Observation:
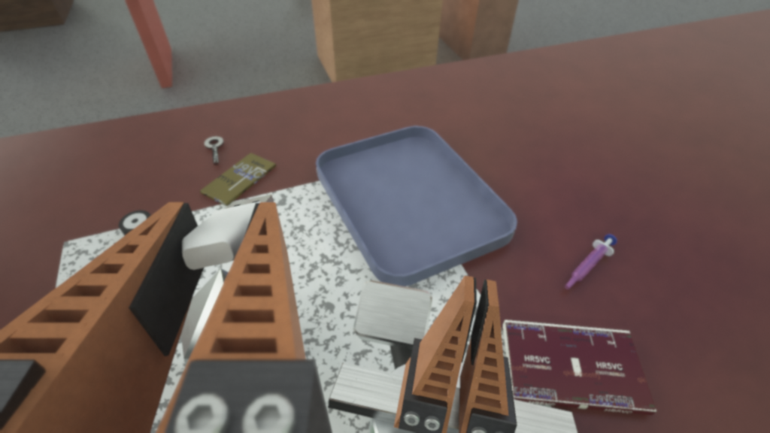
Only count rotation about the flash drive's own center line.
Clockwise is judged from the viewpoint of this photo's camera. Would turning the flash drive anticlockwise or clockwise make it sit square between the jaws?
clockwise
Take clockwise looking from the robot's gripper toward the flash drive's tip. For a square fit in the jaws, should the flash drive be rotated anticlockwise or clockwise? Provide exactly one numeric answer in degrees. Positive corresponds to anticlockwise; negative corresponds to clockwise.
-11
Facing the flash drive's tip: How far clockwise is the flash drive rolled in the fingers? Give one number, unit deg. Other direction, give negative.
+11
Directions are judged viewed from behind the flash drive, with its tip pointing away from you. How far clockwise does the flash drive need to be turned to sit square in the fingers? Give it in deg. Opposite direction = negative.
+11
